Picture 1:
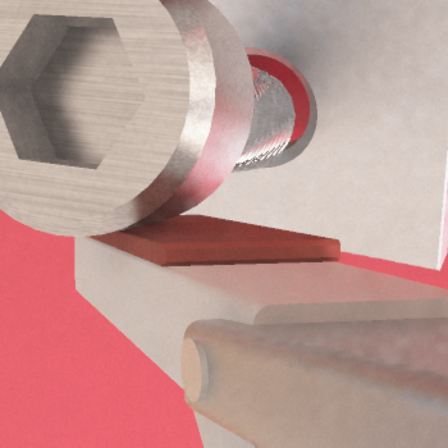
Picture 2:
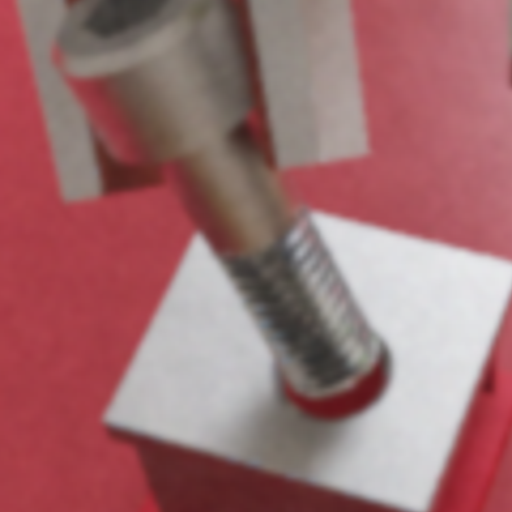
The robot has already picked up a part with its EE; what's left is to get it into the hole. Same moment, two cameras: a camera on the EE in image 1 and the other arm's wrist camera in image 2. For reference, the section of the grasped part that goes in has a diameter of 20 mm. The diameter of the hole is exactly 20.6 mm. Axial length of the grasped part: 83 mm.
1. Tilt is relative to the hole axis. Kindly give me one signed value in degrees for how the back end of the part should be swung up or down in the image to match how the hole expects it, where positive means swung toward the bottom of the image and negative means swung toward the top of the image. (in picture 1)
+24°
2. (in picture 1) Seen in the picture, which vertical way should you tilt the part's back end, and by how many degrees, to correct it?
Down, 24°
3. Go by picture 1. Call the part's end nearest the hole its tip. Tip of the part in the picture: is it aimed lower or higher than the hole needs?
lower
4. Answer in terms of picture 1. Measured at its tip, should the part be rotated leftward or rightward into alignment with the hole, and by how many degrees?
Rightward, 4°
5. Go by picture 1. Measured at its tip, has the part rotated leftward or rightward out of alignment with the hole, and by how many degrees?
Leftward, 4°
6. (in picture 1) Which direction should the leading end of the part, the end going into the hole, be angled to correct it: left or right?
right
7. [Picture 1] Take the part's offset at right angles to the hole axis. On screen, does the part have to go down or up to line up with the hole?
Up
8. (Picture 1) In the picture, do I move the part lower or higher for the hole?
Move it higher in the picture.
